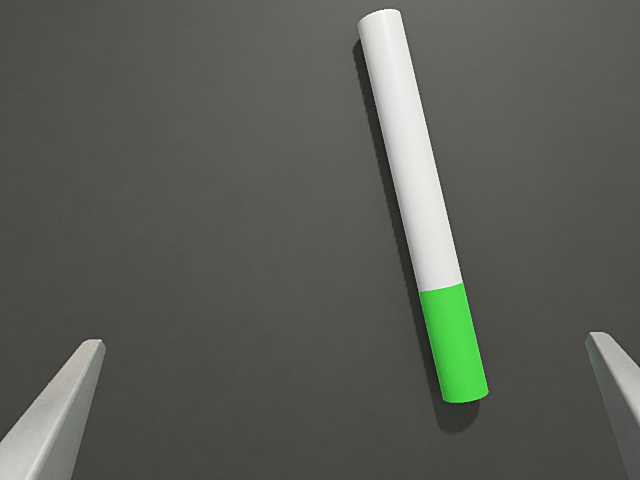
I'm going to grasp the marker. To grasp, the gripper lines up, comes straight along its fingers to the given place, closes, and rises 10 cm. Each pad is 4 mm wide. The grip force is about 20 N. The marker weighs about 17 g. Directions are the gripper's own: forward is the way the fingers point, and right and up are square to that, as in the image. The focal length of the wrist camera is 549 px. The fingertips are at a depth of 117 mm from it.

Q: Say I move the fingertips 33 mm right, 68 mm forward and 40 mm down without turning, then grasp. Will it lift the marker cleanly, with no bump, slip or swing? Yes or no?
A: No
